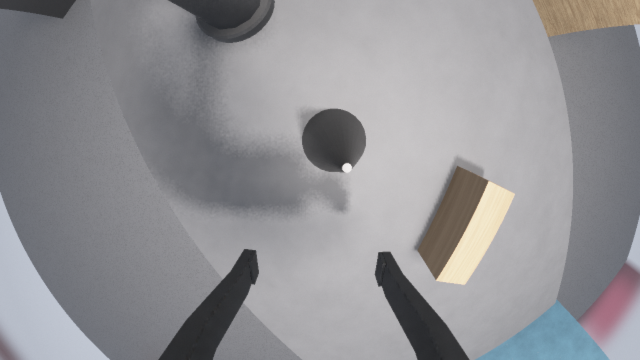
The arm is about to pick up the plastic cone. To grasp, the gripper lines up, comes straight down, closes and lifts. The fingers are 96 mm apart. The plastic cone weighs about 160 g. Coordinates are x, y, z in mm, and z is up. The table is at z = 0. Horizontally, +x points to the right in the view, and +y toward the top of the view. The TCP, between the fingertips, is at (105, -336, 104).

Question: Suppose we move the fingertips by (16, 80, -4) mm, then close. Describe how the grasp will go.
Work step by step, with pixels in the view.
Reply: Open fingertips: (270, 163) and (406, 166)
Their height above the table: 100 mm
Way in: clear.
The fingers overlap it by 25 mm from their tips.
Width at the pads: 17 mm
Once gripped, the pads press on it about 15° from head-on.
Weight: about 160 g
Center of mass: (336, 145), 0 mm horizontally from the middle of where it's gripped
The pads can hold that.
Answer: It's held firmly, and lifts cleanly.
